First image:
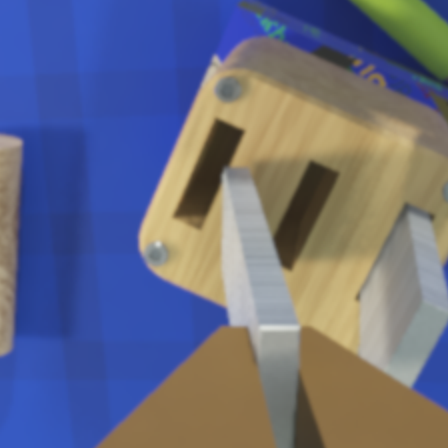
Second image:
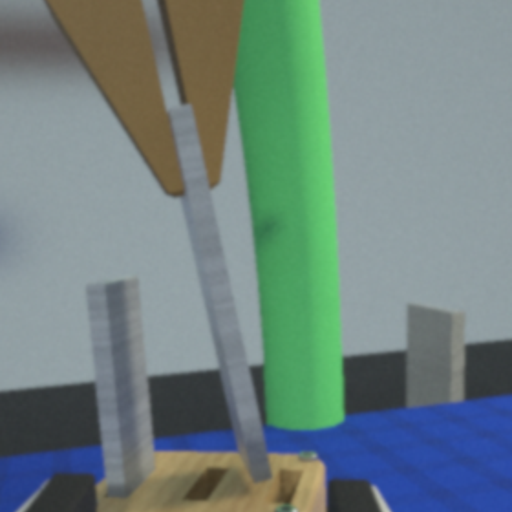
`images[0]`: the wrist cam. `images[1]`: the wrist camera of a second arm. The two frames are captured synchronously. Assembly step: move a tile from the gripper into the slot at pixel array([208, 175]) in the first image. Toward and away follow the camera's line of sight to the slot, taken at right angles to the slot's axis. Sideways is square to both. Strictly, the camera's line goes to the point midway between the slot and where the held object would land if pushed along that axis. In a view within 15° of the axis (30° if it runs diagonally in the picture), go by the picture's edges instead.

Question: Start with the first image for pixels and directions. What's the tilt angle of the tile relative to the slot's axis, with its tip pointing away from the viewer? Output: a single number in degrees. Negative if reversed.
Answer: 4.5
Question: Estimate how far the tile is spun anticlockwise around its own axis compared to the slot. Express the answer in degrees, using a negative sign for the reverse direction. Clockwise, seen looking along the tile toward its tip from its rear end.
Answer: 22.7
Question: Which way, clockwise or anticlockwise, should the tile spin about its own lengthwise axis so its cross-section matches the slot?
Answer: Clockwise
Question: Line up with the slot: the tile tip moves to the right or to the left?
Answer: Left
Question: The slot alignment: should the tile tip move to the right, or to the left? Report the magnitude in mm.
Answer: 9 mm left
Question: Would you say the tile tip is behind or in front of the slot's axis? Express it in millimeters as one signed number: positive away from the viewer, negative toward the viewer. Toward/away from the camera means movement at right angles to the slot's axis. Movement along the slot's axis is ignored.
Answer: 5
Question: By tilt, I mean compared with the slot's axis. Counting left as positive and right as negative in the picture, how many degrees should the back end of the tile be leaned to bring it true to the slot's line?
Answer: 8.2°
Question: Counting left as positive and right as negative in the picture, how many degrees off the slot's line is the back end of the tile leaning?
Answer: -8.2°
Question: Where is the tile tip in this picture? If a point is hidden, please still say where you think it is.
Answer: [234, 218]
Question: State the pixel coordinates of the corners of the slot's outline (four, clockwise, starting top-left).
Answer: [215, 116], [246, 130], [200, 231], [171, 217]
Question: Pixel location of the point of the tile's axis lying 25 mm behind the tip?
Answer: [242, 252]
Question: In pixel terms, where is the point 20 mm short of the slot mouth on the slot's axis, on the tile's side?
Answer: [195, 198]
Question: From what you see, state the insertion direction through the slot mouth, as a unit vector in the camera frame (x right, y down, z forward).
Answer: [0.16, -0.31, 0.94]
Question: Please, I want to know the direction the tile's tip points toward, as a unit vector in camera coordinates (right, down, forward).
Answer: [0.00, -0.30, 0.95]
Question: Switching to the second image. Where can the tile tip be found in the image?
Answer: [255, 466]
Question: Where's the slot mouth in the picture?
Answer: [284, 485]
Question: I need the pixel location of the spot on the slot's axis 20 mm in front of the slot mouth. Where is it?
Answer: [281, 415]
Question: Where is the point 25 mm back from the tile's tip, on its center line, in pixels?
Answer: [236, 383]
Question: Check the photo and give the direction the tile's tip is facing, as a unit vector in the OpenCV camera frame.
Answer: [0.21, 0.94, 0.27]
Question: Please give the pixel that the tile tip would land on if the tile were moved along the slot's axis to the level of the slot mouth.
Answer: [255, 477]
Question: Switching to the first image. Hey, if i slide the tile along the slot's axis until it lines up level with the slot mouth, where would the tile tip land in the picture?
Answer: [236, 214]
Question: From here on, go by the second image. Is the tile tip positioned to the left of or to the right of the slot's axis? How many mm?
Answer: 8 mm left
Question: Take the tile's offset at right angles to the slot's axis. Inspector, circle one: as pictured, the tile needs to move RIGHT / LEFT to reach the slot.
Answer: Right
